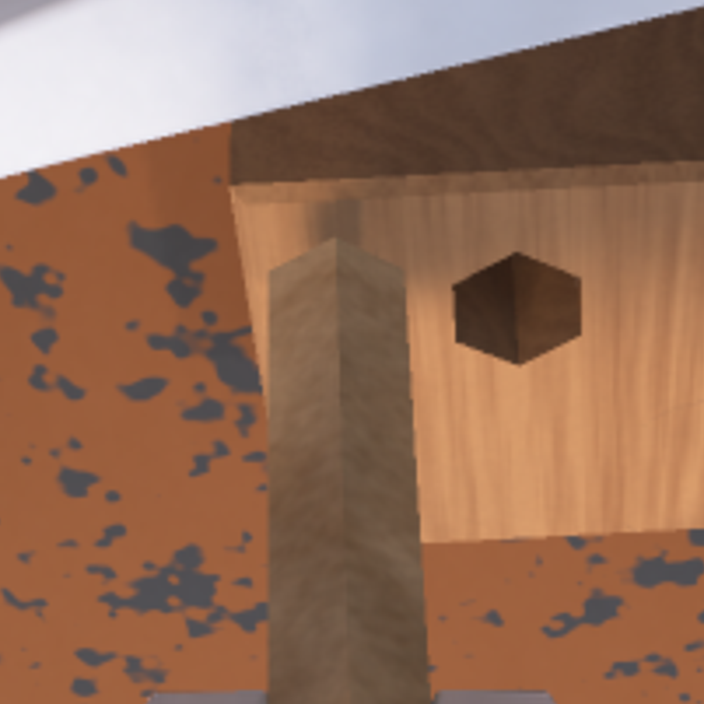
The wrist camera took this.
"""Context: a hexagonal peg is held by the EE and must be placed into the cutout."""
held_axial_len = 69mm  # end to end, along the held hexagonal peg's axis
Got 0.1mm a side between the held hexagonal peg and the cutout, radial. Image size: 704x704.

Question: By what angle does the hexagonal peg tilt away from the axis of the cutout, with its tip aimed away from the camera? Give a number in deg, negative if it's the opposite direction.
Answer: 6

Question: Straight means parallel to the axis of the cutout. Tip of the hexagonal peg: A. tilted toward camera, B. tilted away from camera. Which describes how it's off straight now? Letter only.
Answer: B

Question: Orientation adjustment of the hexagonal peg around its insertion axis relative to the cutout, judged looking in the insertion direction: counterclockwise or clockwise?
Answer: counterclockwise

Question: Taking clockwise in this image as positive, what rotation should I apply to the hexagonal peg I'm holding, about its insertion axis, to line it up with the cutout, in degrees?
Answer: -3°

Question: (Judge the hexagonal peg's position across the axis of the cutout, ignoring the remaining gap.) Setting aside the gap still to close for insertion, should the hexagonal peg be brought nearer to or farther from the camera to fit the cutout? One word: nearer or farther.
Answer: farther

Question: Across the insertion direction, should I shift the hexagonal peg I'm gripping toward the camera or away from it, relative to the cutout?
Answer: I should shift it away from the camera.

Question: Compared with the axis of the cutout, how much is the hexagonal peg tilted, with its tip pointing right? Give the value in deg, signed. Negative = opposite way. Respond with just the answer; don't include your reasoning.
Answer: -1
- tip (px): x=337, y=303
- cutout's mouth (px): x=517, y=310
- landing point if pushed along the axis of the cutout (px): x=337, y=233
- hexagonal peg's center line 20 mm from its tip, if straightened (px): x=341, y=523
